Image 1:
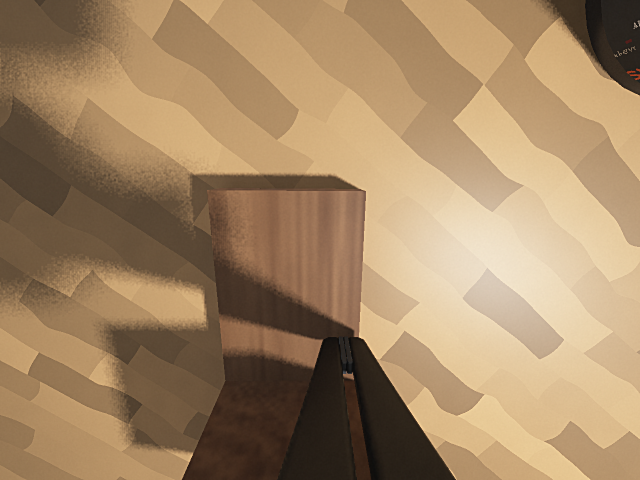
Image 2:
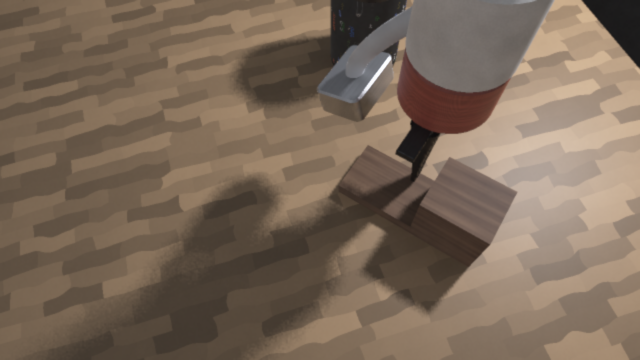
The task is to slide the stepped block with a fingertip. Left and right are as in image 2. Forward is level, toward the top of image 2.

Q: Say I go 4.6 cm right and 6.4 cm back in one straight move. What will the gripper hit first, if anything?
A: The stepped block
